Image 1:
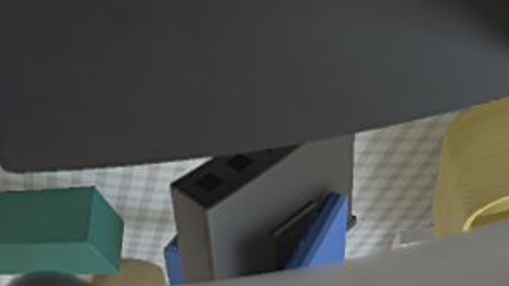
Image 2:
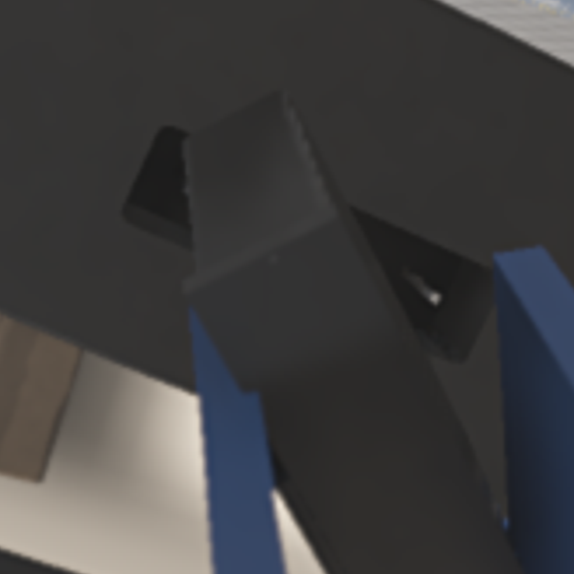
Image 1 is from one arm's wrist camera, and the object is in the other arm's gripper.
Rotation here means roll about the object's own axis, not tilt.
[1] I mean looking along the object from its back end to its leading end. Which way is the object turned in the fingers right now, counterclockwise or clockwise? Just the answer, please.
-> Counterclockwise
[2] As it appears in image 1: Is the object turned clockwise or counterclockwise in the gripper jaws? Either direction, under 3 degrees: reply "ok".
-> Clockwise
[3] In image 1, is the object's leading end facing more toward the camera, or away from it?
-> Toward
